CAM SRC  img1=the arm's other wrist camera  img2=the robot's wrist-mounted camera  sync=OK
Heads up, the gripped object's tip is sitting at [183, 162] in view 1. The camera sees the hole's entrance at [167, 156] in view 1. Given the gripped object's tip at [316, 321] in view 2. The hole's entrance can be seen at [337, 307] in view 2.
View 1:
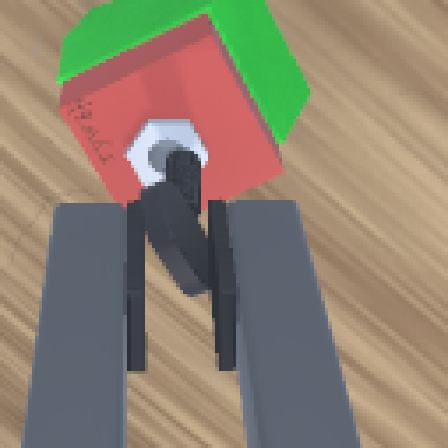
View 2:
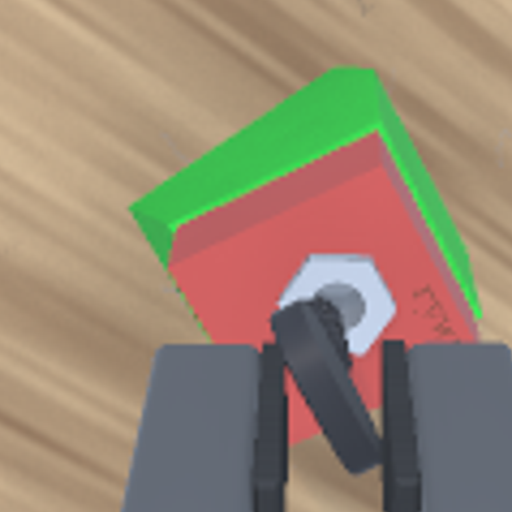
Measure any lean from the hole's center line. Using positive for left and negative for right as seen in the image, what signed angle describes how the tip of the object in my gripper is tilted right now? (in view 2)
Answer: 4°
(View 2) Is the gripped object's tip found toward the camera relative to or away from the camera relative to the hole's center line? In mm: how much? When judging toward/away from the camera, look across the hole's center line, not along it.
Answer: away, 0.2 mm
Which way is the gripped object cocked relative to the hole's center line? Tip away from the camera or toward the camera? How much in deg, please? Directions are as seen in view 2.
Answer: away, 8°
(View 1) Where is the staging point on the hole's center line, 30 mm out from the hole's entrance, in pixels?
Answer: [172, 248]
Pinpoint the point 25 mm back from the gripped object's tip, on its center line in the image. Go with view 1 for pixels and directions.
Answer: [178, 258]
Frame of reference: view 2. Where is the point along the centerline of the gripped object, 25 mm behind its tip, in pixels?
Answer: [331, 406]
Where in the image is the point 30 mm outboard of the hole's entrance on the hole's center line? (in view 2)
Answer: [341, 445]
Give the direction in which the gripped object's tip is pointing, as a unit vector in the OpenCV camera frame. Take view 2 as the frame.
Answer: [-0.06, -0.26, 0.96]
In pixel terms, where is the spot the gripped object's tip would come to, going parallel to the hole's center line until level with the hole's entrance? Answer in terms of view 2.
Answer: [316, 310]
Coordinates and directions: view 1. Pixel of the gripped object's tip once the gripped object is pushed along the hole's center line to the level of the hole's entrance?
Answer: [182, 154]
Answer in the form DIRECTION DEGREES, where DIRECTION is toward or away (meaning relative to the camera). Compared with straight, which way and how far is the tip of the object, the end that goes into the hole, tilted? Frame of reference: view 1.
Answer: toward 7
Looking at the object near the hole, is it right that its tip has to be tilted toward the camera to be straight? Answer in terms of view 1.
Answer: No
